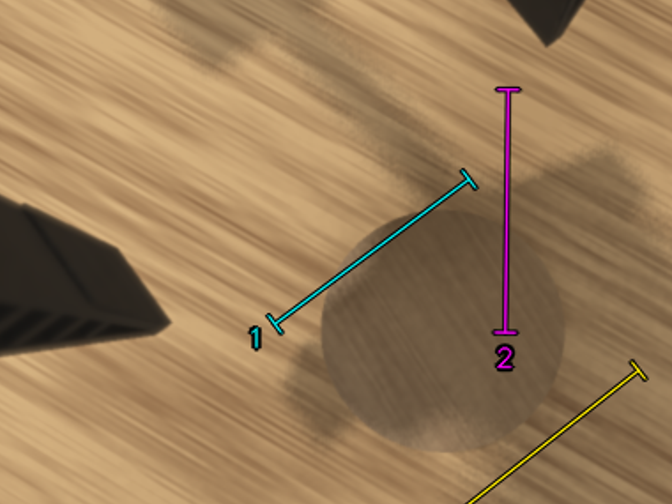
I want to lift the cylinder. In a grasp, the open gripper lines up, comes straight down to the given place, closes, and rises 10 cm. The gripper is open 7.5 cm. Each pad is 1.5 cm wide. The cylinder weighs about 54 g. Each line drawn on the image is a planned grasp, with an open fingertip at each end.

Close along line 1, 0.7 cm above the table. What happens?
It slips out as the fingers close.
